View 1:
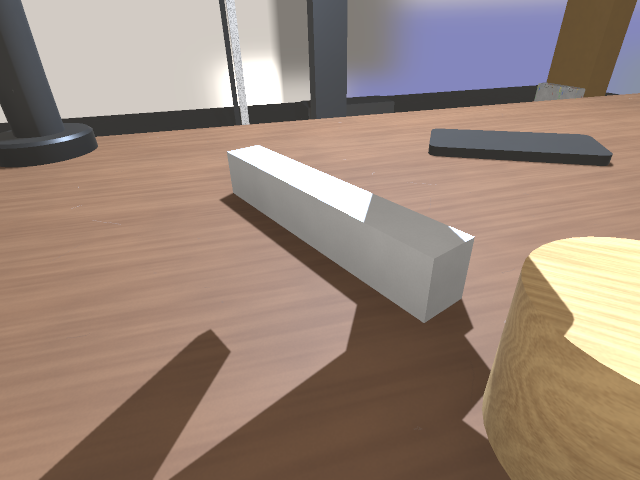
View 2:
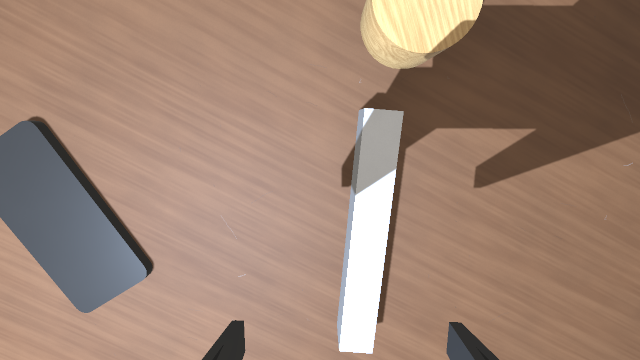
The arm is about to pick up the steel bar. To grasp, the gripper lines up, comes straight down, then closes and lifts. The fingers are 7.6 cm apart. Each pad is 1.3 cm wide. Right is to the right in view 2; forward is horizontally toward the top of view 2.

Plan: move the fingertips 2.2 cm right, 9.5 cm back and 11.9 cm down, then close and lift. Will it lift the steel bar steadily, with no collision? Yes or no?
No

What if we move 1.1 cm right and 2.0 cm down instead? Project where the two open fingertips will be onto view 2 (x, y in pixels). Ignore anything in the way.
(282, 304) and (454, 305)

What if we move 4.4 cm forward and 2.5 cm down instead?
(254, 205) and (431, 206)

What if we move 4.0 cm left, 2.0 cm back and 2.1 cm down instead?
(171, 343) and (337, 344)
